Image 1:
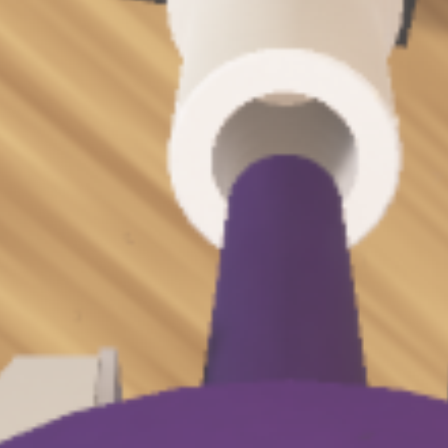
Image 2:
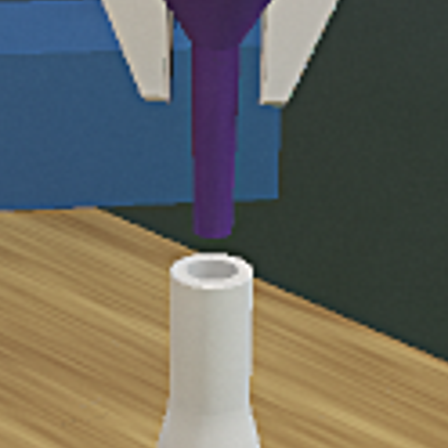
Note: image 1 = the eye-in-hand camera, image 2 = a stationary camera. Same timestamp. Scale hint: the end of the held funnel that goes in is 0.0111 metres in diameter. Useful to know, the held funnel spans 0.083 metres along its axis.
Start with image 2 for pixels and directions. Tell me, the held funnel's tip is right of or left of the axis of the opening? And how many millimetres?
0 mm
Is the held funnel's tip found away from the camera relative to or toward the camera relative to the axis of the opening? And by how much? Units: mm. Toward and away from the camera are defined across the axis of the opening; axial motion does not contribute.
0 mm
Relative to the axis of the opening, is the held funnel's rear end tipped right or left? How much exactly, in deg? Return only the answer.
0°
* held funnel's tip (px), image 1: [284, 208]
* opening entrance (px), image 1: [285, 162]
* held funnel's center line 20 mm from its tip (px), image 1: [284, 320]
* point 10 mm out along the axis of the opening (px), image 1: [284, 208]
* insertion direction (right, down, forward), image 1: [0.00, -0.43, 0.90]
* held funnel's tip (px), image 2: [212, 230]
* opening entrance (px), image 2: [211, 269]
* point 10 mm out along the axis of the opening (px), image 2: [212, 230]
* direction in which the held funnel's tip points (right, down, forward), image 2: [-0.01, 0.90, 0.44]
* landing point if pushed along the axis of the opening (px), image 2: [211, 269]
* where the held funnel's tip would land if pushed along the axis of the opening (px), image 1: [285, 162]
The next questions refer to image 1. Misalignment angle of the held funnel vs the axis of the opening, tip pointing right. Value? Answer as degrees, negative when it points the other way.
0
